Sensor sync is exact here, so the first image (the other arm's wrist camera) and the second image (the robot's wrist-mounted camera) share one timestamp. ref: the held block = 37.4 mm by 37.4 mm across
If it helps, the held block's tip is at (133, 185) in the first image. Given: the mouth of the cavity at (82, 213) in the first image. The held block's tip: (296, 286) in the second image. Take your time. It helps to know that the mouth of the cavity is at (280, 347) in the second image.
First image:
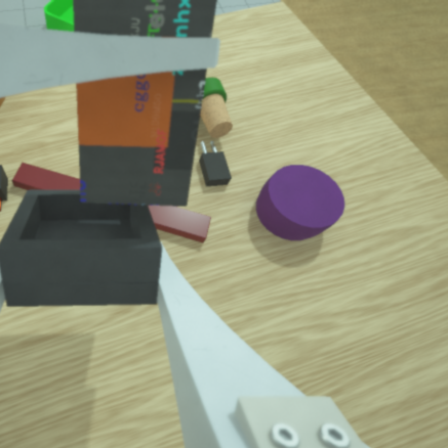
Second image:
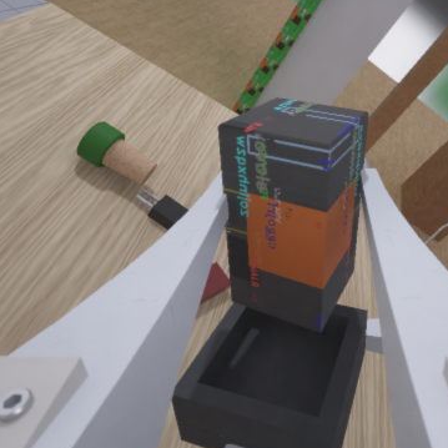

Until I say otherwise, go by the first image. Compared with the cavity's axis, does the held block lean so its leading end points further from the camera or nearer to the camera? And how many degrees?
Further, 2°
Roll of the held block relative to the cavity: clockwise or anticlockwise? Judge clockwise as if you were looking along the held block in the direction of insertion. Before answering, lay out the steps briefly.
Across its leading end, its midline runs from (89, 184) to (179, 187)
Matched to the cavity, that would run from (88, 185) to (178, 185)
So it's rolled about 6° clockwise
=> Clockwise
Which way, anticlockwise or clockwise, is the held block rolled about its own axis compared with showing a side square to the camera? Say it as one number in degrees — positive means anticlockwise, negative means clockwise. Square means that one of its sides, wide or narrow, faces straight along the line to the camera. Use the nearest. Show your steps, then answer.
Across its leading end, its midline runs from (89, 184) to (179, 187)
Square to the camera, that would run from (89, 183) to (179, 187)
So it's rolled about 0°
=> 0
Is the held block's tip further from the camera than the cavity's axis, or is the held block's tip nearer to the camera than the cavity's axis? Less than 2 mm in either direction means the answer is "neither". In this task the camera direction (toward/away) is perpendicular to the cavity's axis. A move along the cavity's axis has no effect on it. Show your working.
The first image: leading end at (133, 185), cavity at (82, 213)
The second image: leading end at (296, 286), cavity at (280, 347)
Let g be the gap along the axis, d the offset away from the first image's camera, and s the offset to the right in the first image
s ≈ 20.7 mm
In the first image it looks 10.6 mm out along the axis: 0.91 g + 0.42 d - 0.03 s = 10.6
In the second image it looks 8.0 mm across the axis (right is positive): -0.9 d + 0.45 s = 8.0
Solving: g = 11.7 mm, d = 1.5 mm
=> neither
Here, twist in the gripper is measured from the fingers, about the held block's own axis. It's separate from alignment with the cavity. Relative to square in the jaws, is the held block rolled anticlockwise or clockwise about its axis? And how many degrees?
Clockwise, 23°
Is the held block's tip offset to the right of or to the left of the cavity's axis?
Right
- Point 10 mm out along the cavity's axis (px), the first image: (82, 191)
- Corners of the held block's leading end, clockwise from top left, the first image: (94, 169), (174, 171), (184, 206), (82, 202)
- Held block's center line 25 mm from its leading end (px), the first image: (137, 120)
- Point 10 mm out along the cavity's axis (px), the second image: (279, 327)
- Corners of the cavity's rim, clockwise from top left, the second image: (252, 296), (349, 318), (318, 417), (197, 382)
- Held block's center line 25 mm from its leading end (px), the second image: (297, 236)
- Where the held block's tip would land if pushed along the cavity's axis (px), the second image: (297, 308)
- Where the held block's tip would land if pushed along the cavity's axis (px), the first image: (132, 212)
